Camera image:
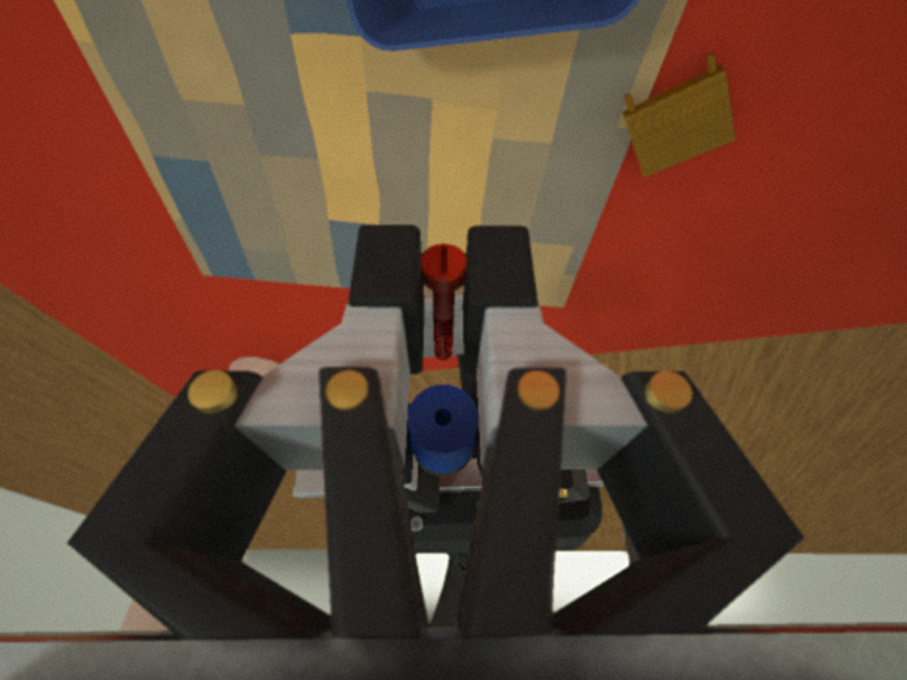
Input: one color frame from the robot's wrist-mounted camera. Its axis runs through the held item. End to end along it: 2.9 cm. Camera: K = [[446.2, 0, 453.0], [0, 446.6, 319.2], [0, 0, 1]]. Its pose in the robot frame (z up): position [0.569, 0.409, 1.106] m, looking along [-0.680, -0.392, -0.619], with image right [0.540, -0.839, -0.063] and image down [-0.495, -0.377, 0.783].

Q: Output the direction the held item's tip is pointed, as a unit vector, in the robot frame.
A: [-0.85, -0.52, -0.10]
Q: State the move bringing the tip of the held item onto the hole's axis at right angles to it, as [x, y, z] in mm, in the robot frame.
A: [-0.2, -0.3, 3.0]
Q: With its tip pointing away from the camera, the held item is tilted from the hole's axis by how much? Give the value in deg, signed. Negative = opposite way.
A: 0
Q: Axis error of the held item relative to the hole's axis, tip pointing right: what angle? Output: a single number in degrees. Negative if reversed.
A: 0
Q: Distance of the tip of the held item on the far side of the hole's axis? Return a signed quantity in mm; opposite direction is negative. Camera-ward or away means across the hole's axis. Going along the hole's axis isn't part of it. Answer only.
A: 3.0
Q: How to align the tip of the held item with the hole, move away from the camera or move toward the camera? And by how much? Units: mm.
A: toward, 3.0 mm
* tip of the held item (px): (443, 352)
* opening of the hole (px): (443, 417)
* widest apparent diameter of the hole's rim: 18 px
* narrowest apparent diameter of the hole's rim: 17 px
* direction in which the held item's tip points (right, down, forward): [-0.02, 0.54, 0.84]
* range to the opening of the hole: 11.9 cm
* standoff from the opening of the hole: 29.8 mm
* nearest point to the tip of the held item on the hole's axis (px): (443, 365)
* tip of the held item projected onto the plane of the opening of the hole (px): (443, 406)
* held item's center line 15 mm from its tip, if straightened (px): (443, 312)
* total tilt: 0°
